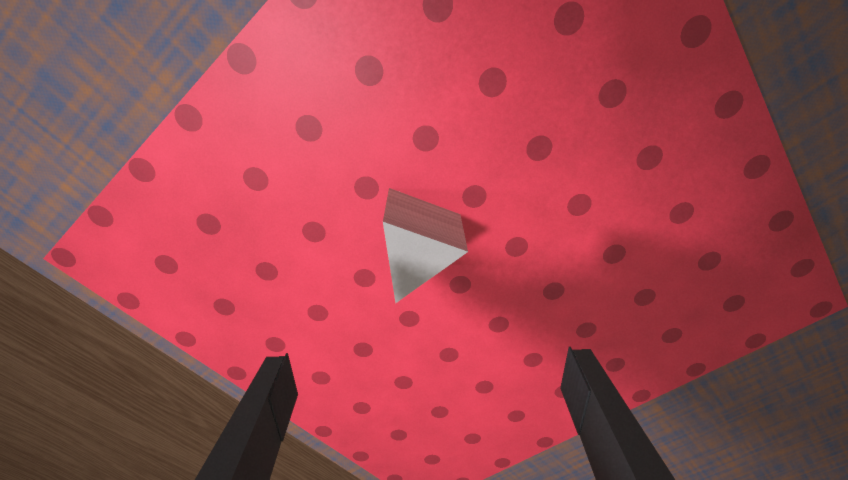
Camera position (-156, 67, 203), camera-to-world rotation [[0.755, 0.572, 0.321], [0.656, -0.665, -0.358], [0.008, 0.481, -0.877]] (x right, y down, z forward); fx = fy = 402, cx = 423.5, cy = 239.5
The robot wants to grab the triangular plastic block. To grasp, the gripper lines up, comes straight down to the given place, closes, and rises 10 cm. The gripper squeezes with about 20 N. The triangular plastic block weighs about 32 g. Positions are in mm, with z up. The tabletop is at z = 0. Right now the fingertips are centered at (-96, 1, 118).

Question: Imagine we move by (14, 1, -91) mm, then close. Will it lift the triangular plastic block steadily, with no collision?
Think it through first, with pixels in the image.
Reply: Open fingertips: (368, 244) and (526, 241)
Their height above the table: 27 mm
Way in: clear.
The fingers overlap it by 14 mm from their tips.
Width at the pads: 37 mm
Once gripped, the pads press on it head-on.
Weight: about 32 g
Center of mass: (415, 239), 5 mm horizontally from the middle of where it's gripped
The pads can hold that.
Answer: Yes

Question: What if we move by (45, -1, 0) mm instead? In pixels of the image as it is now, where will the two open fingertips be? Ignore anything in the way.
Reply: (409, 440) and (649, 434)

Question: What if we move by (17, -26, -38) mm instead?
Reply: (319, 355) and (510, 351)
